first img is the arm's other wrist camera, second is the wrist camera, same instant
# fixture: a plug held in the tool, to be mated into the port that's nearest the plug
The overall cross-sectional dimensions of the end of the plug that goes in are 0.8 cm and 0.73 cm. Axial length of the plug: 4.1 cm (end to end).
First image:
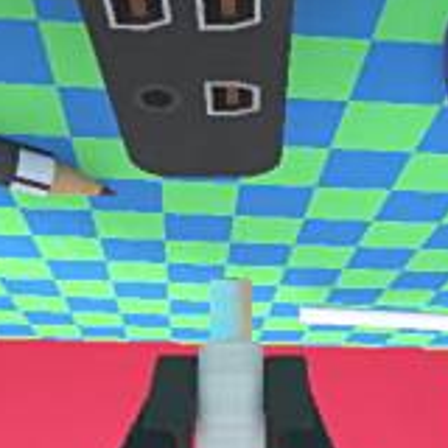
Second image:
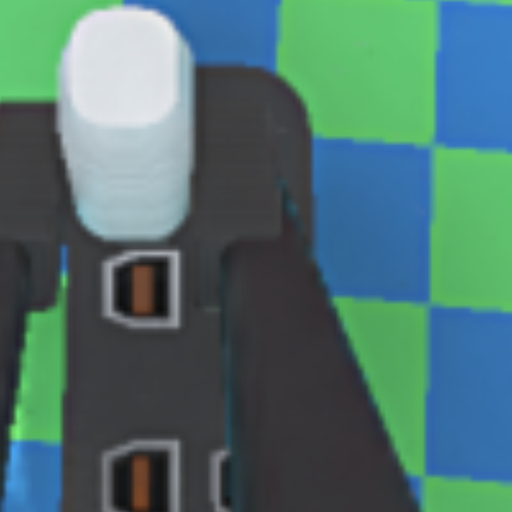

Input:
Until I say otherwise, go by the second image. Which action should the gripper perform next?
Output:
It's lined up and straight, so push it straight in.
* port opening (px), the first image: (232, 98)
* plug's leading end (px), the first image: (231, 284)
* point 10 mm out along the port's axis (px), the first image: (232, 147)
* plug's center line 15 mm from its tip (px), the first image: (231, 365)
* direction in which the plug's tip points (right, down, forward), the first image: [0.00, -0.98, 0.19]
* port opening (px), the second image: (141, 288)
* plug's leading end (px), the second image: (135, 211)
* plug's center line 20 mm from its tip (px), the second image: (130, 150)
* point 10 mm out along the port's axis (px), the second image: (140, 270)
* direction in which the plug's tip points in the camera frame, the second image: [0.00, 0.32, 0.95]
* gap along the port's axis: 37.0 mm
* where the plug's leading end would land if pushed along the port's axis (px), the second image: (141, 290)
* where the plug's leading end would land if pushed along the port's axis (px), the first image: (232, 97)
